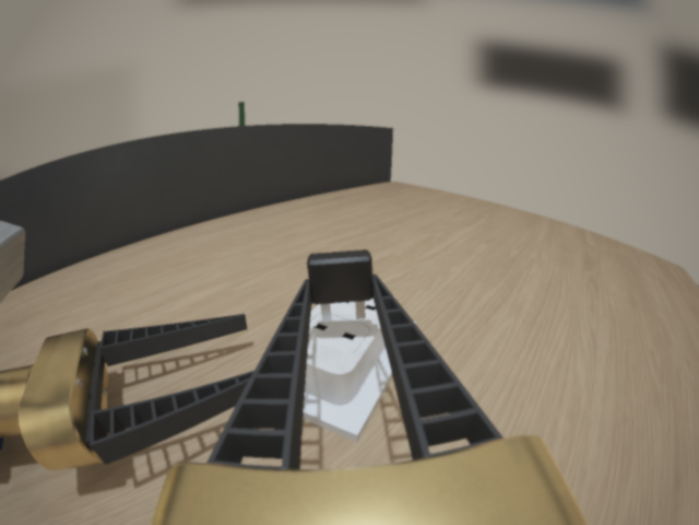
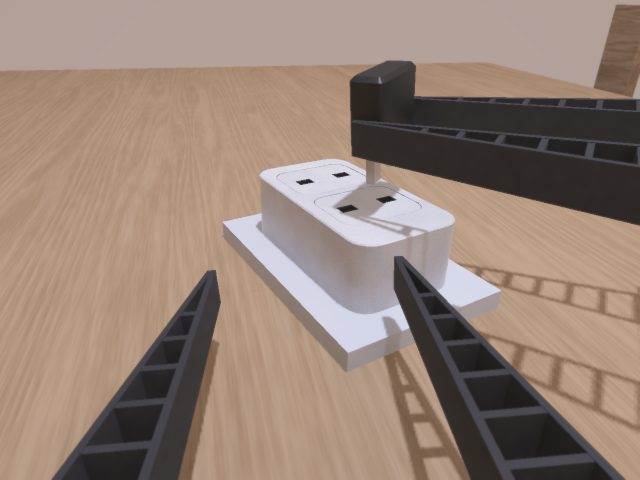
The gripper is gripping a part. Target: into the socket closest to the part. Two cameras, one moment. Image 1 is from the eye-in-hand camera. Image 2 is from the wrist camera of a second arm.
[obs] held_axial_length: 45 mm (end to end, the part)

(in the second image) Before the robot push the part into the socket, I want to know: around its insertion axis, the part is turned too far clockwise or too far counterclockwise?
Too far counterclockwise
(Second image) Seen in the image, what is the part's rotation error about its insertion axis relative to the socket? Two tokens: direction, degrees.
anticlockwise 30
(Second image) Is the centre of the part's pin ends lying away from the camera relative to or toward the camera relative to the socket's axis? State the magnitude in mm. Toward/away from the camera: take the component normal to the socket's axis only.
4.2 mm away
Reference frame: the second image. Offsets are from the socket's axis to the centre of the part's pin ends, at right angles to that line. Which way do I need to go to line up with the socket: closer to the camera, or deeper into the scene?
Closer to the camera.
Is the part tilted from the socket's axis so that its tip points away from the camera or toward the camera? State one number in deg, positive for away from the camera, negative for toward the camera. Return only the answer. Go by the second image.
3
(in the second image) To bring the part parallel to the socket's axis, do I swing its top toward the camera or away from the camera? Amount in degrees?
3° away
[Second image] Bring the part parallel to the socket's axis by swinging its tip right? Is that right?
no
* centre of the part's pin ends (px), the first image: x=343, y=319
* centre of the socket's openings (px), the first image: x=334, y=331
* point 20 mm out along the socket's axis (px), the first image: x=334, y=307
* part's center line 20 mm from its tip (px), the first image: x=341, y=292
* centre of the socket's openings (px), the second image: x=367, y=203
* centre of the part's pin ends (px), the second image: x=383, y=173
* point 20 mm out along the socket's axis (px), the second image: x=370, y=161
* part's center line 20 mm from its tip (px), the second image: x=383, y=129
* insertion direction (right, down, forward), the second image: [-0.01, 0.89, 0.46]
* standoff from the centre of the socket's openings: 13.8 mm
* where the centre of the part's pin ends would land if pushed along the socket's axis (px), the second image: x=380, y=201
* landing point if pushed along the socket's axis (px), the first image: x=343, y=335
